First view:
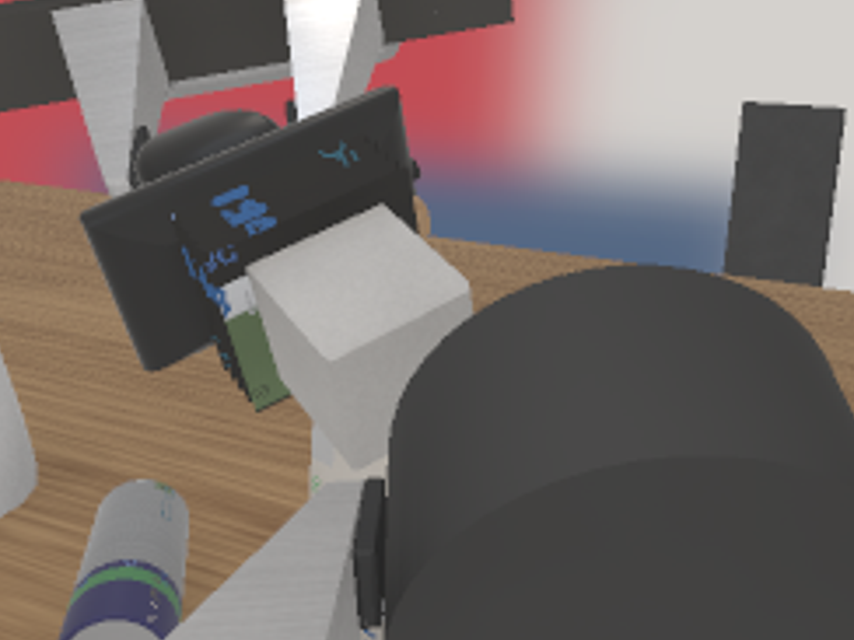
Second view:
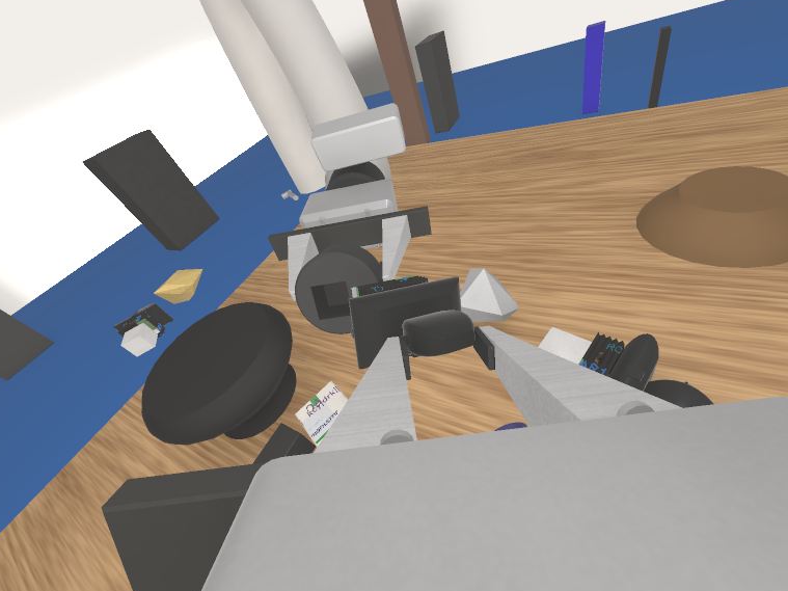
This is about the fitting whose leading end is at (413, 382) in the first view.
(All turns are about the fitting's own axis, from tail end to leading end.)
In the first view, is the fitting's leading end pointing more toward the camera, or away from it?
toward
